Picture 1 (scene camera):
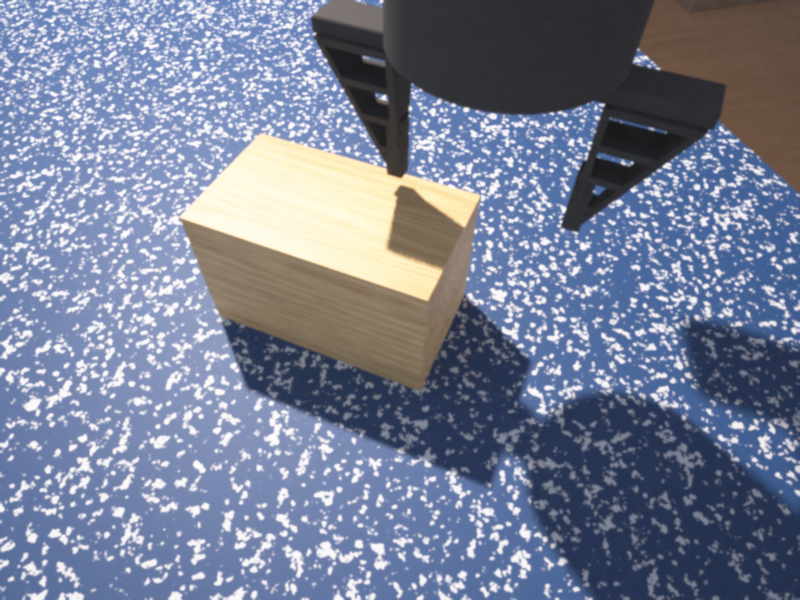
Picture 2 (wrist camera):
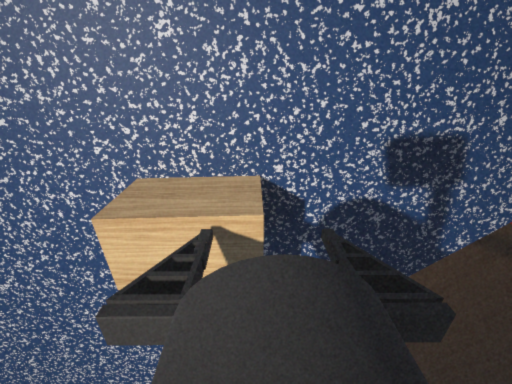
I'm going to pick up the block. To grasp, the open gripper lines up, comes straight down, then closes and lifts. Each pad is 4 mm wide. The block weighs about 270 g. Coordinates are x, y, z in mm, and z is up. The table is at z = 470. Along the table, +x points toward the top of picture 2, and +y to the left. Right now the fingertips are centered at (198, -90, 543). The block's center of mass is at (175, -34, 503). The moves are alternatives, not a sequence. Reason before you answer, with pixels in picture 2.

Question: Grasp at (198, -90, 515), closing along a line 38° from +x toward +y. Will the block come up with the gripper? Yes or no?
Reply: Open fingertips: (236, 176) and (291, 238)
Their height above the table: 45 mm
Way in: clear.
The fingers overlap it by 22 mm from their tips.
They meet a corner or a slope.
That's too steep for friction to hold.
Answer: No

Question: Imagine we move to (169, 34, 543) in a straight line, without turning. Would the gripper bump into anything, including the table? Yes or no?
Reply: Path of the gripper's tip: (267, 233) to (81, 271)
Height above the table: 73 mm to 73 mm
Nothing is in the way.
Answer: No
